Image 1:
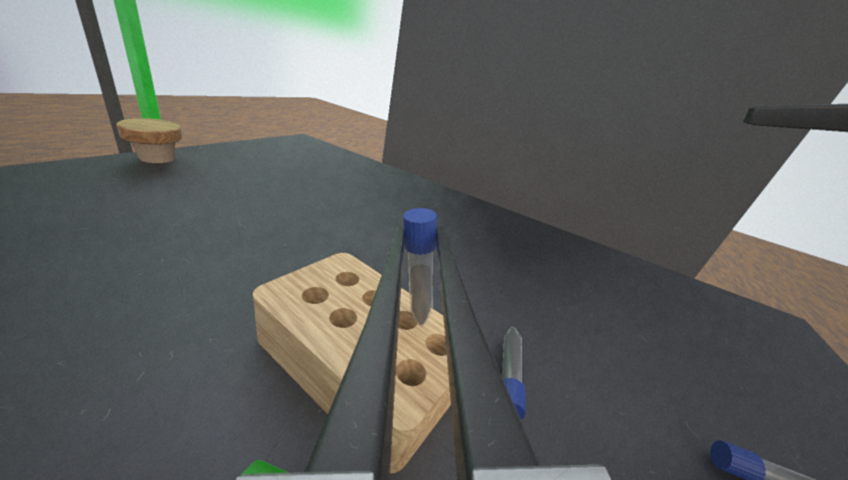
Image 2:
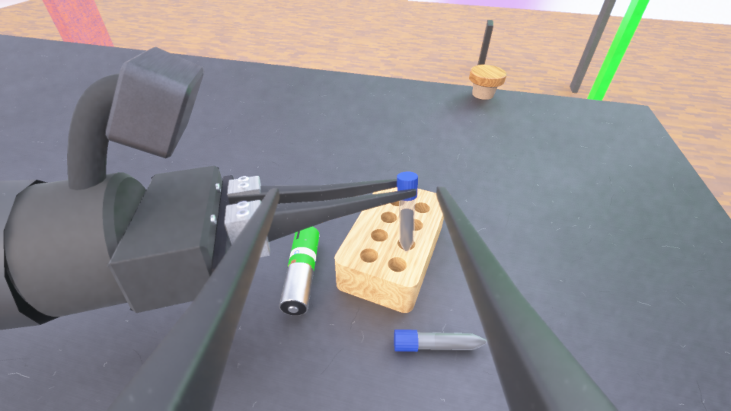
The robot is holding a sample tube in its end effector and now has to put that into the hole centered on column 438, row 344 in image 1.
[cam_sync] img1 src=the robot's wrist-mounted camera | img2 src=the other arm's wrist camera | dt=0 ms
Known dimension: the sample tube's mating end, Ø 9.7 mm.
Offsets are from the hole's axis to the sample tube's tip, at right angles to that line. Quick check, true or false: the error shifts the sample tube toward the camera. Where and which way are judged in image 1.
False
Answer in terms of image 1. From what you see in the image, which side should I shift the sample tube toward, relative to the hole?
The right
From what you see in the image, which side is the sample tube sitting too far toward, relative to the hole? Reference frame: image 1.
The left
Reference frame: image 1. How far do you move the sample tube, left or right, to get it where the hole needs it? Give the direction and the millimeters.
10 mm right
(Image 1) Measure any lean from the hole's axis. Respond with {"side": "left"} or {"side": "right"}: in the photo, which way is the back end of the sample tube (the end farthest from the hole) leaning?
{"side": "left"}
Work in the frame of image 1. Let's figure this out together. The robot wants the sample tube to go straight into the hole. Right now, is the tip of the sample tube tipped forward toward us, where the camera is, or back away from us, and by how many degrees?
Back away from us, 3 degrees.
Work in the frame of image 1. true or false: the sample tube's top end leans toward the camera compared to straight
true
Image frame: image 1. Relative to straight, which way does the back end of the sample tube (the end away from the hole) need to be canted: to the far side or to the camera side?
Far side
